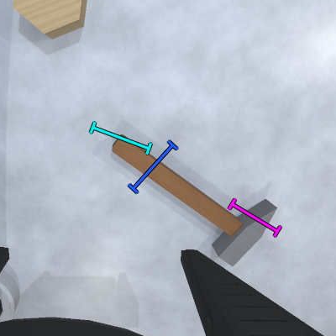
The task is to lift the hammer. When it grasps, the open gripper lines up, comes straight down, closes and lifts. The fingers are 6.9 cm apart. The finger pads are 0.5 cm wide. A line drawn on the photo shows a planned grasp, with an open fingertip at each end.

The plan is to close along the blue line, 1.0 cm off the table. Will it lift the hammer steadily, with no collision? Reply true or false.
false
